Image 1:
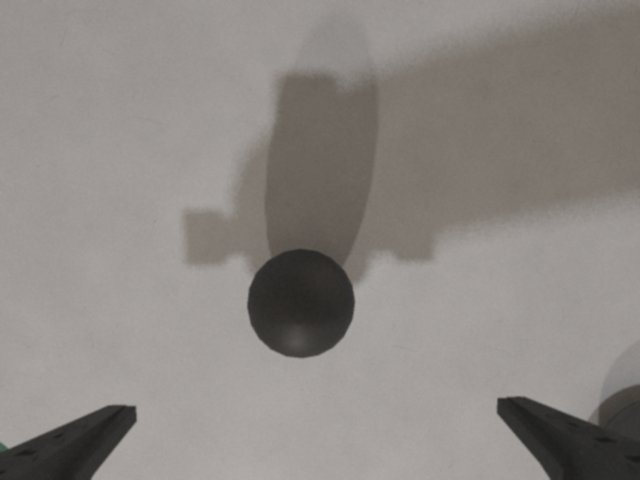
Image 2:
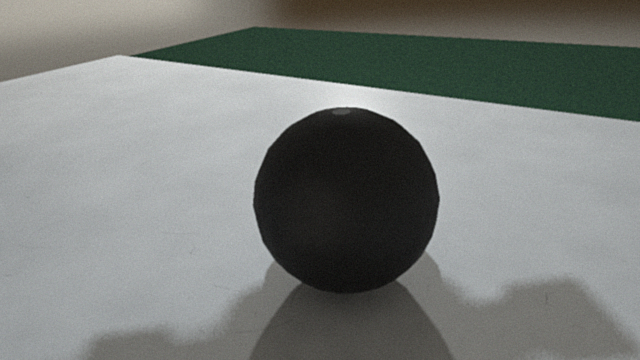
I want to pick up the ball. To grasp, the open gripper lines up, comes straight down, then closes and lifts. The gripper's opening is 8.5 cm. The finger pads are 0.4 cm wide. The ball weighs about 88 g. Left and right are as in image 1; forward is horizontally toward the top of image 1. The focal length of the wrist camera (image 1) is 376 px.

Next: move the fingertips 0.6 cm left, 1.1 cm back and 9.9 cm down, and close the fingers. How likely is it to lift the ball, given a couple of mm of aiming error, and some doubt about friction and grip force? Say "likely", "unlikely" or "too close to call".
unlikely

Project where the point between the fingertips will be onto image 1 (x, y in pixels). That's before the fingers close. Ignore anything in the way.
(304, 321)

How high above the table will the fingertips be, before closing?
7.4 cm
